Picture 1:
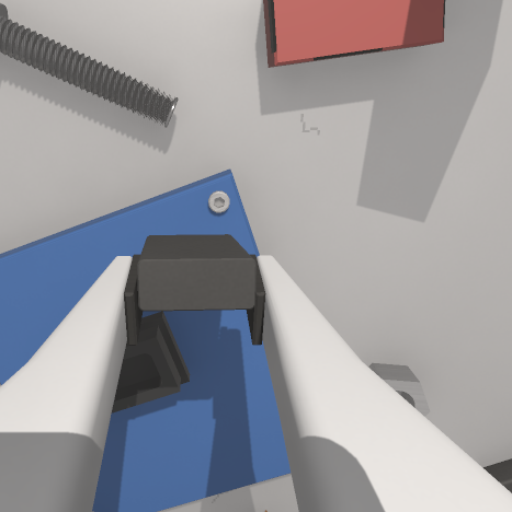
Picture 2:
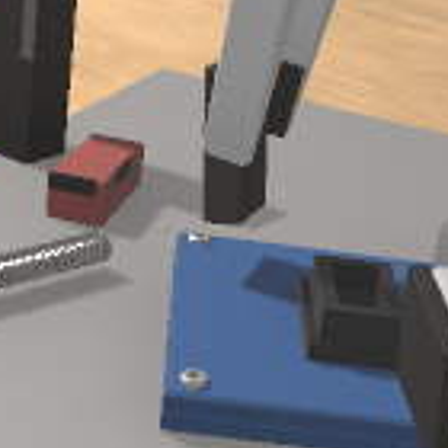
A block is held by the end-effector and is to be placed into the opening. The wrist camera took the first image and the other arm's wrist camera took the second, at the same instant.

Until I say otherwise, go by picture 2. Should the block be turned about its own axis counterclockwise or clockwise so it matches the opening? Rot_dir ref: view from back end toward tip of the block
counterclockwise
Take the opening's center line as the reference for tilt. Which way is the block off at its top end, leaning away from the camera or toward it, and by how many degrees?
Away from the camera, 4°
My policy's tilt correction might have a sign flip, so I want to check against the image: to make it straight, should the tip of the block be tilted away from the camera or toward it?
The tip should be tilted away from the camera.
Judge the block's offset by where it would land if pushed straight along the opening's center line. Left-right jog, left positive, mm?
-30.7 mm
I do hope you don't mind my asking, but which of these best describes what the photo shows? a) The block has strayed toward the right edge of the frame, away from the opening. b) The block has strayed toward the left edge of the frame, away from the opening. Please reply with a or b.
b
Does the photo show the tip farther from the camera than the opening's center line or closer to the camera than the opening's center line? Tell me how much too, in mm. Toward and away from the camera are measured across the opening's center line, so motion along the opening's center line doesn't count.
farther, 27.2 mm
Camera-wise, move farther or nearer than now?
Nearer
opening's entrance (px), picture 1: (118, 381)
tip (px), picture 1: (189, 253)
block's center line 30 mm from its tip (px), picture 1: (195, 278)
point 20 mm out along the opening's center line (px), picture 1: (106, 425)
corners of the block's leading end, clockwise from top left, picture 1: (145, 235), (233, 234), (232, 272), (147, 273)
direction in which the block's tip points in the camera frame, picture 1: [-0.05, -0.24, 0.97]
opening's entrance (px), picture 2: (359, 284)
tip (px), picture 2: (234, 212)
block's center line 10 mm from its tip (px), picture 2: (235, 171)
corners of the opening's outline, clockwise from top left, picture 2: (330, 261), (378, 267), (390, 310), (338, 303)
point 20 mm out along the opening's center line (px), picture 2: (377, 198)
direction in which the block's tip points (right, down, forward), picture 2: [-0.01, 0.92, 0.39]
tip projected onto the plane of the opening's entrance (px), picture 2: (233, 217)
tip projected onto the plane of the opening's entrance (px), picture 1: (189, 252)
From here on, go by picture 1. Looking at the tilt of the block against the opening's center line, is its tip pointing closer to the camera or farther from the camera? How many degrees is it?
farther, 8°
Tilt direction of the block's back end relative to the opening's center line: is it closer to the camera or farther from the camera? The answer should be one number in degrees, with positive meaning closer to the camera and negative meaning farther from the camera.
8
